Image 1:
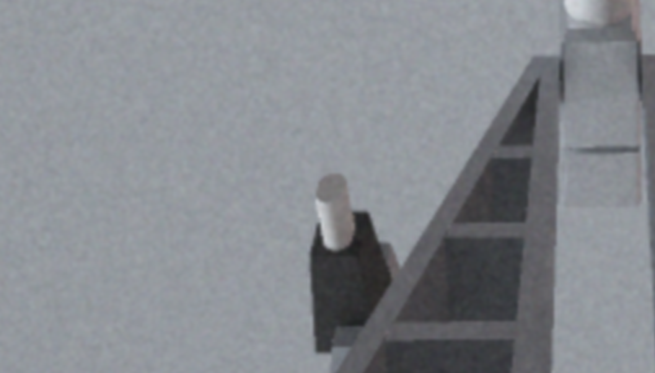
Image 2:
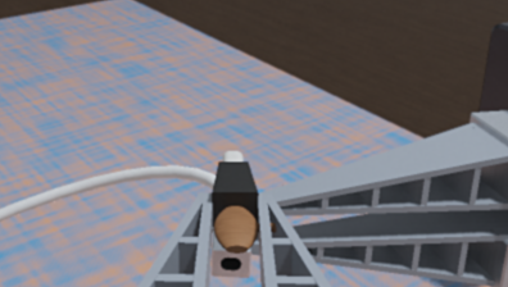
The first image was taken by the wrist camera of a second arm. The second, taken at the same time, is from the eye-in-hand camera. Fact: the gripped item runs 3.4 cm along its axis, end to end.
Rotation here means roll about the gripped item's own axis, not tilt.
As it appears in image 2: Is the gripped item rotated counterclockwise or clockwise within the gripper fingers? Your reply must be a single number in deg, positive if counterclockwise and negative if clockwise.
0
